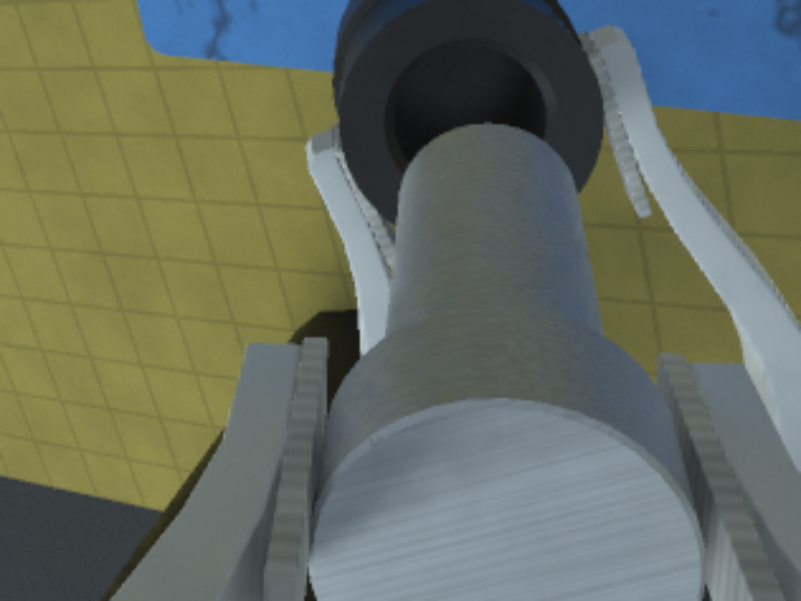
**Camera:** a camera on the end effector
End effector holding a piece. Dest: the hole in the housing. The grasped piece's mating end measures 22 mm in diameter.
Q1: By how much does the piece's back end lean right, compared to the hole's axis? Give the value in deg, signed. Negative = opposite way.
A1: -6
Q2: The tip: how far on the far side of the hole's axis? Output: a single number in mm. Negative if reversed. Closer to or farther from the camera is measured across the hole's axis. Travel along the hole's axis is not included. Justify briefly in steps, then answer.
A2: Tip at [487, 204], hole at [470, 123]
Gap along the axis ≈ 28.9 mm
Pushed straight in, it lands at [468, 138]
Its miss has a component of 14.1 px away from the camera
Scale that way ≈ 6.58 px/mm
Offset = 14.1 / 6.58 = 2.1 mm
So: 2.1
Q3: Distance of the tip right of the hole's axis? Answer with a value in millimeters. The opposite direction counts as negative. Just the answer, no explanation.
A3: -1.0
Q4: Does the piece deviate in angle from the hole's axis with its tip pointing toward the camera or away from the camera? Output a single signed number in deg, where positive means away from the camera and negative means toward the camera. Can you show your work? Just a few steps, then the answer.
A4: If it were straight, the piece would be seen about 20° from end-on
It's seen about 27° from end-on
Its back end leans 27 - 20 = 7° away from the camera, so its tip points toward the camera
So: -7
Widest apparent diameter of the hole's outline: 154 px
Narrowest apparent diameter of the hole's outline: 146 px
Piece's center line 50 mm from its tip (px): [498, 464]
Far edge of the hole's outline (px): [491, 192]
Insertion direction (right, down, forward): [0.05, -0.20, 0.98]
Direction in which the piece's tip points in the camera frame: [0.12, -0.32, 0.94]
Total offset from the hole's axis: 2.3 mm
